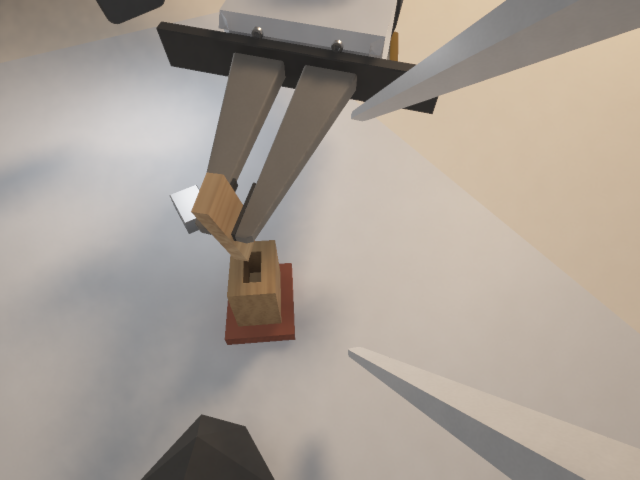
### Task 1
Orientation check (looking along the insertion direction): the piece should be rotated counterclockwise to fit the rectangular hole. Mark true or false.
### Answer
True
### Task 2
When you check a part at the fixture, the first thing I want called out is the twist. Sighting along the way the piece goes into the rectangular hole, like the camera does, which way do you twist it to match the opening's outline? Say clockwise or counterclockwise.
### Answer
counterclockwise
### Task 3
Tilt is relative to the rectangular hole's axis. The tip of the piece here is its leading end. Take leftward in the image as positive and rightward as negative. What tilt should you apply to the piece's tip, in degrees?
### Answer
12°
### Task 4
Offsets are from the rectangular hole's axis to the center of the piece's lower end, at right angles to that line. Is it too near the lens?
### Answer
Yes
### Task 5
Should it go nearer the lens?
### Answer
No
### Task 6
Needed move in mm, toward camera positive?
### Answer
-1.0 mm
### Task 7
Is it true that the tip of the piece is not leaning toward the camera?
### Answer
Yes
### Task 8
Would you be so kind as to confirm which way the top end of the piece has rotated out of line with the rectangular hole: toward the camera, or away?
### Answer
Toward
